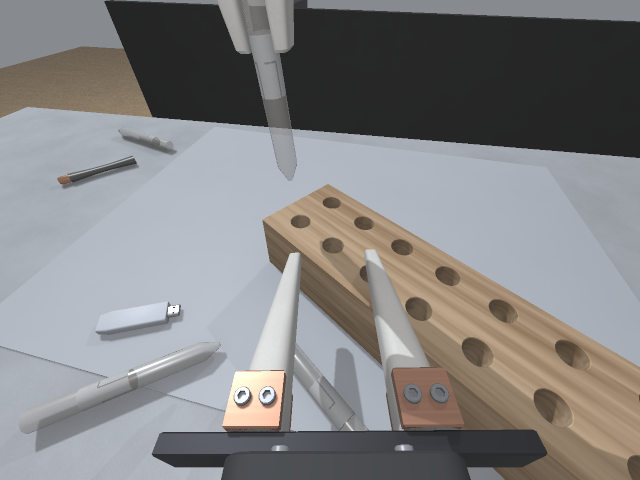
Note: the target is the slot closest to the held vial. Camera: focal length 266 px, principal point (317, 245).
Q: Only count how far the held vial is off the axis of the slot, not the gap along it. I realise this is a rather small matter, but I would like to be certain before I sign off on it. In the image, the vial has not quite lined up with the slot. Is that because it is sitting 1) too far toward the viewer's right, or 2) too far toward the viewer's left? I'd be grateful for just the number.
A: 2
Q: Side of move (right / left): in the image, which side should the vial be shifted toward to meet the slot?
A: Right
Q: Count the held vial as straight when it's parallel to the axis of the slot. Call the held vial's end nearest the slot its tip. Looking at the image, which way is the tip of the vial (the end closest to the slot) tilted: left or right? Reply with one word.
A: right
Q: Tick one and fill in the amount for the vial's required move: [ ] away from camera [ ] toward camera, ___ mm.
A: Toward camera, 2.8 mm
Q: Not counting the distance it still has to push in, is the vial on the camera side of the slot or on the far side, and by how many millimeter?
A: On the far side, 2.8 mm.
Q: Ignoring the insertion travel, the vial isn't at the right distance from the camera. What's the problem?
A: It's too far from the camera.
